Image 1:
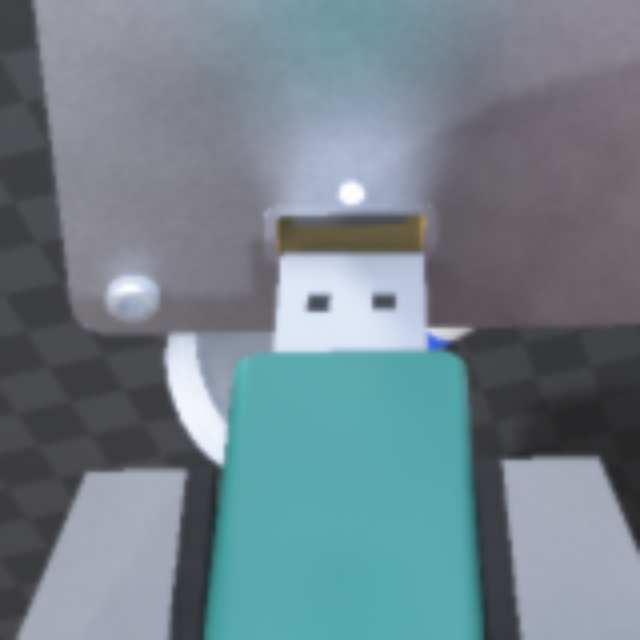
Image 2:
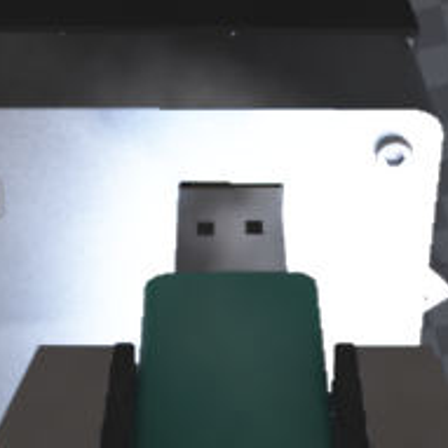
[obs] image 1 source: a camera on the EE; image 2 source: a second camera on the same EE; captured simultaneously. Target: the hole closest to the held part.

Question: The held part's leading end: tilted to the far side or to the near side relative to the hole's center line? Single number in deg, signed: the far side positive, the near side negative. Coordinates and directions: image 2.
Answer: -9

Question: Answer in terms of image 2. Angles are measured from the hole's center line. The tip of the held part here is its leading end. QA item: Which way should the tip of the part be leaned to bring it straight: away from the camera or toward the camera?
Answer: The tip should be leaned 9° away from the camera.

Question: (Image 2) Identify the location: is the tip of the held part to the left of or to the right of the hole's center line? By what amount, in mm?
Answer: left, 0.2 mm

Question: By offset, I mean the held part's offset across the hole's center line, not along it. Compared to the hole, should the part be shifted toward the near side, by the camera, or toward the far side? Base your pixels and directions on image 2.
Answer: Toward the far side, 1.9 mm.

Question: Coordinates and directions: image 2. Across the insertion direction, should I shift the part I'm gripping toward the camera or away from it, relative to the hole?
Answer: I should shift it away from the camera.

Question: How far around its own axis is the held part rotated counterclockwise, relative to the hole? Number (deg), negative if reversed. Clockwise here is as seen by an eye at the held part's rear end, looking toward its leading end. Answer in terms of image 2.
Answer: 0
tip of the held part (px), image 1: [352, 273]
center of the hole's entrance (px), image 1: [350, 234]
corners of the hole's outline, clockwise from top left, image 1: [276, 215], [425, 213], [423, 253], [277, 256]
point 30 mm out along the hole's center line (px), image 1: [351, 591]
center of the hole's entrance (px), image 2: [230, 198]
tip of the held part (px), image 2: [229, 200]
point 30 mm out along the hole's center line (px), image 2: [229, 435]
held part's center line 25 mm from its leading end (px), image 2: [233, 420]
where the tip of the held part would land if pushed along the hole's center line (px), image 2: [229, 185]
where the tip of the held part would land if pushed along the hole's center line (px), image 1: [352, 249]

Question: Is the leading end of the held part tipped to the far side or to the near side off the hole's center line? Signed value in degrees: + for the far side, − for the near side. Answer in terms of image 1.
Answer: 9

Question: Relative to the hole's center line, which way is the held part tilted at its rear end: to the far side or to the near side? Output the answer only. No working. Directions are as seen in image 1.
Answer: near side
